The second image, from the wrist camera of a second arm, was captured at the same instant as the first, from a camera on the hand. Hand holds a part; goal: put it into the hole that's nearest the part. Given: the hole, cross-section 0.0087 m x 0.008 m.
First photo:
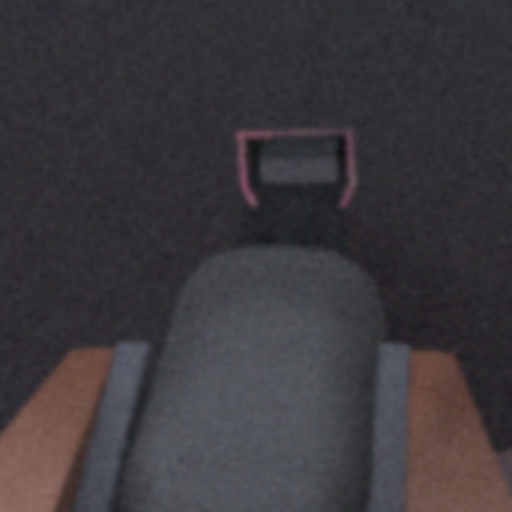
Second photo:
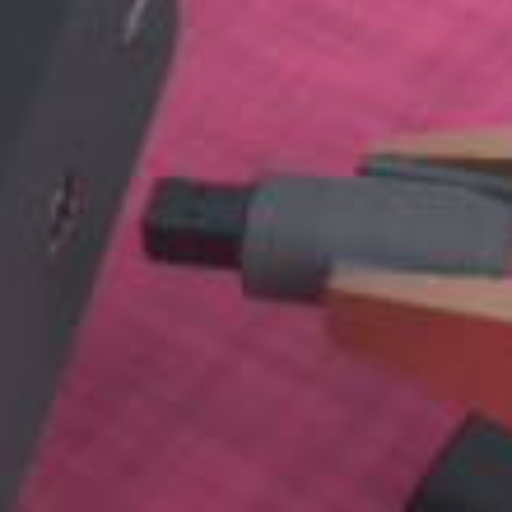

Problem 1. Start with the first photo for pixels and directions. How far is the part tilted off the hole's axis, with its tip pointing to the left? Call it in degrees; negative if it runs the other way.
-1

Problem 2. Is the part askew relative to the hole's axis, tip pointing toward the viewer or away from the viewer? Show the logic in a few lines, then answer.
If it were straight, the part would be seen about 35° from end-on
It's seen about 28° from end-on
Its back end leans 35 - 28 = 7° toward the viewer, so its tip points away from the viewer
Answer: away

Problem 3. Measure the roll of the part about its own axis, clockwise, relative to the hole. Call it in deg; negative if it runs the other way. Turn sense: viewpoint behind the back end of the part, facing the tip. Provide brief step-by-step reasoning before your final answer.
Across its tip, its midline runs from [245, 246] to [347, 248]
Matched to the hole, that would run from [246, 248] to [347, 246]
So it's rolled about 2° clockwise
Answer: 2

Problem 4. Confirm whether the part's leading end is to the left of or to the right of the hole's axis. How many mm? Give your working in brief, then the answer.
Tip at [296, 247], hole at [297, 176]
Gap along the axis ≈ 10.3 mm
Pushed straight in, it lands at [307, 175]
Its miss has a component of 9.0 px to the right
Scale that way ≈ 11.94 px/mm
Offset = 9.0 / 11.94 = 0.8 mm
Answer: right, 0.8 mm

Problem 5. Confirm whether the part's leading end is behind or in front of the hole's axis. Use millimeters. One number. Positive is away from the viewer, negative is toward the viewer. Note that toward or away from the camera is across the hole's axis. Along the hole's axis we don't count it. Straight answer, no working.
-0.2
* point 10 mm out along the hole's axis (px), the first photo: [287, 246]
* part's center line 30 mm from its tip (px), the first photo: [253, 476]
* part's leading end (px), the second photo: [150, 222]
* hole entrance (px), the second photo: [61, 210]
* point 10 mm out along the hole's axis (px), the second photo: [146, 226]
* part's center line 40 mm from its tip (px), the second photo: [501, 258]
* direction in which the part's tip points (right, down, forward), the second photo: [-0.95, -0.10, 0.28]
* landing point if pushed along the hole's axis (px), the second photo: [63, 205]
